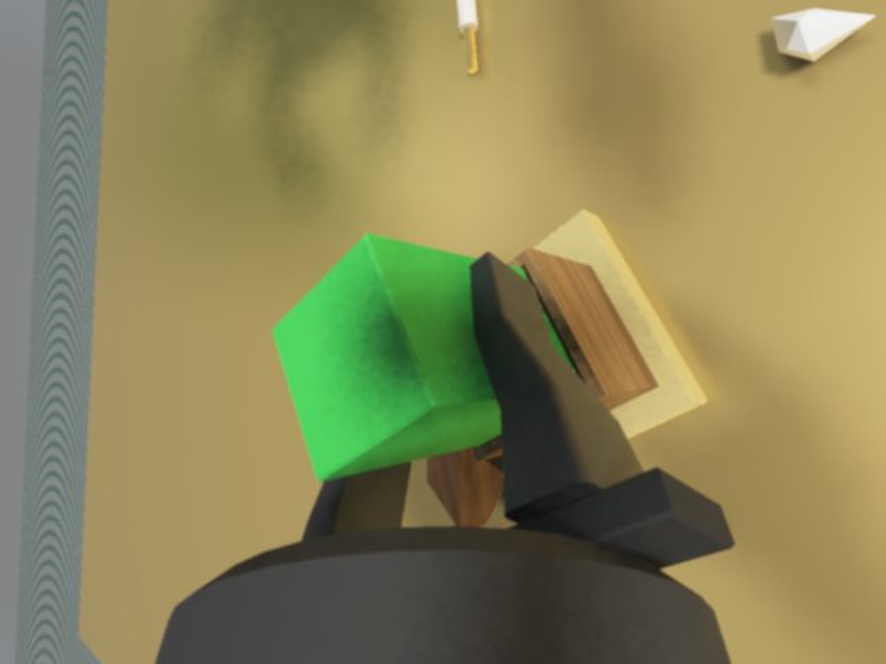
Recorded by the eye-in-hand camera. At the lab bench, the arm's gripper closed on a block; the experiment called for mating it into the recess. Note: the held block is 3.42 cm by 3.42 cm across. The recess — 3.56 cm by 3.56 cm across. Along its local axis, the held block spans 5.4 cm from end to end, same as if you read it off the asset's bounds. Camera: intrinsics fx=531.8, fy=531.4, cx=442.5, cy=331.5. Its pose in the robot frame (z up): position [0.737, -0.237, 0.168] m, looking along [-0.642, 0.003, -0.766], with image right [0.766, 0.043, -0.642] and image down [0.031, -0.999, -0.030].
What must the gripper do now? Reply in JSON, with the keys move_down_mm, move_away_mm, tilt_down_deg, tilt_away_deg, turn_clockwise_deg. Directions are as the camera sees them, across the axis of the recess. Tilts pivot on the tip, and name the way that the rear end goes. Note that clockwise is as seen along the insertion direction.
{"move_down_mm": -0.4, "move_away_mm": 0.1, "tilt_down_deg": 0, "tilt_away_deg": 0, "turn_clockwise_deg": 0}

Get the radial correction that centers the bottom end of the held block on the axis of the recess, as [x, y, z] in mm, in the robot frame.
[-0.2, 0.4, 0.0]

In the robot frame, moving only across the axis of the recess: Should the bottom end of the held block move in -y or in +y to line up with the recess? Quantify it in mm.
+y, 0.4 mm

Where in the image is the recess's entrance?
x=501, y=357

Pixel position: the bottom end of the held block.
x=501, y=359

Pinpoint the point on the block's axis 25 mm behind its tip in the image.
x=440, y=360

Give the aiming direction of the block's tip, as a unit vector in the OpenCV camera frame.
[0.64, 0.03, 0.77]

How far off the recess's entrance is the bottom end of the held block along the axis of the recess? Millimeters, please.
0.2 mm

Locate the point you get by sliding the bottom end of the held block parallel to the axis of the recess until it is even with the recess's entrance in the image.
x=502, y=359

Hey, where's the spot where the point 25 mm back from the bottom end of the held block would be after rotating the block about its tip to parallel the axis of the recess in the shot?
x=440, y=360
